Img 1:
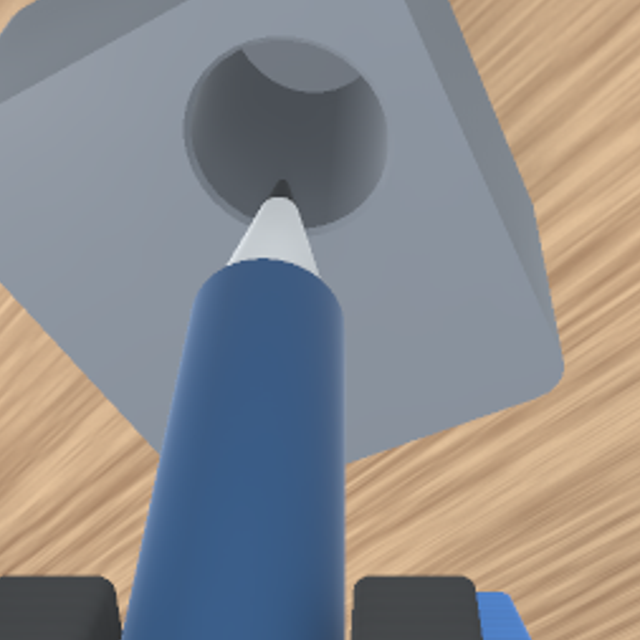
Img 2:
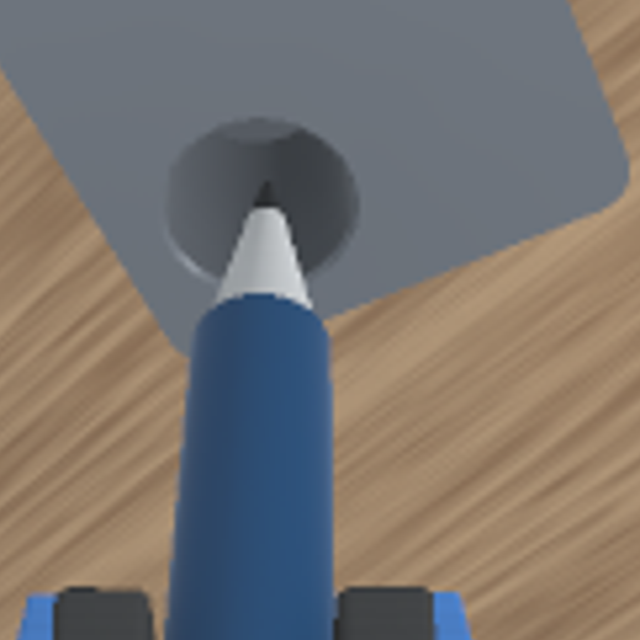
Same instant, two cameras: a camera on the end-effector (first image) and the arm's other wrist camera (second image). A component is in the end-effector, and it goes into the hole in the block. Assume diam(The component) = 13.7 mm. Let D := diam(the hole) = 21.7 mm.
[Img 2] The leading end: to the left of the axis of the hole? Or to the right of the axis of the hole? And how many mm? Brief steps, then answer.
Leading end at (267, 186), hole at (258, 208)
Gap along the axis ≈ 1.7 mm
Pushed straight in, it lands at (267, 178)
Its miss has a component of 9.5 px to the right
Scale that way ≈ 8.81 px/mm
Offset = 9.5 / 8.81 = 1.1 mm
So: Right, 1.1 mm
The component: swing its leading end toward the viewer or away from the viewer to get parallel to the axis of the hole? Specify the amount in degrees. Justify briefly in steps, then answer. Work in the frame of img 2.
Leading end at (267, 186)
50 mm back along its center line: (254, 507)
If it were straight, that would be at (276, 477)
The difference has a component of 30.5 px away from the viewer
At about 8.9 px/mm, that's 30.5 / 8.9 = 3.4 mm
Its tail end leans asin(3.4 / 50) = 4° that way, so its leading end points toward the viewer
So: Away, 4°
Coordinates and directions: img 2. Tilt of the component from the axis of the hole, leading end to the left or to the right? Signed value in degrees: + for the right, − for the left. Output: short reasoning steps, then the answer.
Leading end at (267, 186)
50 mm back along its center line: (254, 507)
If it were straight, that would be at (276, 477)
The difference has a component of 22.7 px to the left
At about 11.64 px/mm, that's 22.7 / 11.64 = 2.0 mm
Its tail end leans asin(2.0 / 50) = 2° that way, so its leading end points to the right
So: +2
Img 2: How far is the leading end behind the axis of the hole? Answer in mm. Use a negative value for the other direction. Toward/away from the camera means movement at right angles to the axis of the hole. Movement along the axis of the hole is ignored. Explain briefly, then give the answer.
Img 2: leading end at (267, 186), hole at (258, 208)
Img 1: leading end at (282, 185), hole at (289, 144)
Let g be the gap along the axis, d the offset away from img 2's camera, and s the offset to the right in img 2
s ≈ 1.1 mm
In img 2 it looks -2.5 mm out along the axis: 0.5 g + 0.86 d - 0.01 s = -2.5
In img 1 it looks 4.3 mm out along the axis: 0.46 g - 0.86 d + 0.21 s = 4.3
Solving: g = 1.6 mm, d = -3.9 mm
So: -3.9
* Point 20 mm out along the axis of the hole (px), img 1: (274, 245)
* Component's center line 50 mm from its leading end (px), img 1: (251, 488)
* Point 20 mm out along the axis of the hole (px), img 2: (260, 306)
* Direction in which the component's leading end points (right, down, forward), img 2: [0.02, -0.66, 0.75]
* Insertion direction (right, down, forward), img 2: [-0.01, -0.61, 0.79]
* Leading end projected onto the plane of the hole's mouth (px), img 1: (283, 177)
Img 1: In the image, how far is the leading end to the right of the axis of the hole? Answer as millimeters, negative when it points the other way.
-0.1
